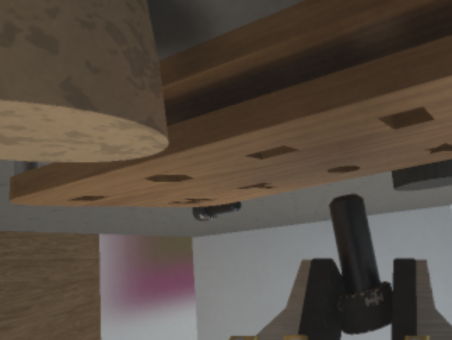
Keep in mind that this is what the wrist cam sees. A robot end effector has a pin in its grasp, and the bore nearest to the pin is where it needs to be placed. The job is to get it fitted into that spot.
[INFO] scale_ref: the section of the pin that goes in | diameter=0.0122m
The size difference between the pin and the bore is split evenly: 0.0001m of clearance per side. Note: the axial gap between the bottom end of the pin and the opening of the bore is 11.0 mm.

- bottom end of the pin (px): (345, 196)
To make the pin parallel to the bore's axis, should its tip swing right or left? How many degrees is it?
right, 5°
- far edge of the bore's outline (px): (344, 172)
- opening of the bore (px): (343, 169)
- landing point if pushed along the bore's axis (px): (341, 166)
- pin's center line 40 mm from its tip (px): (368, 312)
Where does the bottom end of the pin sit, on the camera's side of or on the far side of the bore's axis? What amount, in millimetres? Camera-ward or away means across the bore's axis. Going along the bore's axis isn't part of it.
Hard to tell from this view: somewhere between 16.0 mm to the camera's side and 4.0 mm to the camera's side. A closer look or another angle would help.
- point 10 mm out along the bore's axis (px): (346, 195)
